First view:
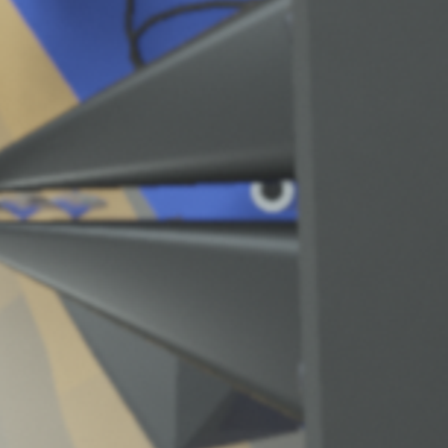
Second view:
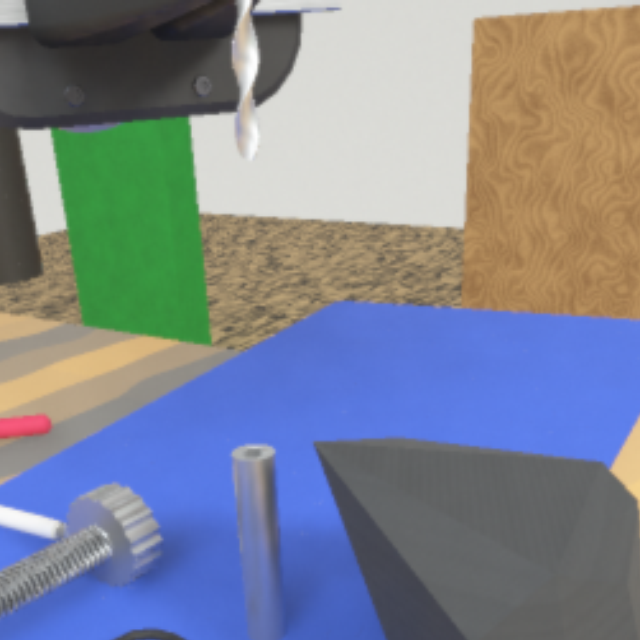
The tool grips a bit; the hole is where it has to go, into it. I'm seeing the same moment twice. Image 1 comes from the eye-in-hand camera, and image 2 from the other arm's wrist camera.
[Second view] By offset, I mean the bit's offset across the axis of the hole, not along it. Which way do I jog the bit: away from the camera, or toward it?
away

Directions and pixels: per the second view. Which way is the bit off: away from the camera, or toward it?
toward

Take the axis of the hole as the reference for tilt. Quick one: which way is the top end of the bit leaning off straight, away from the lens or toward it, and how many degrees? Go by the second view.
Toward the lens, 7°

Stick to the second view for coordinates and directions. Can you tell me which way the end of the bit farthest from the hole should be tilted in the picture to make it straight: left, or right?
Left

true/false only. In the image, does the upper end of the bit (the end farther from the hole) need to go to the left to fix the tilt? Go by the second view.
true

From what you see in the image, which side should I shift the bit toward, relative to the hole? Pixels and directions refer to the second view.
The left
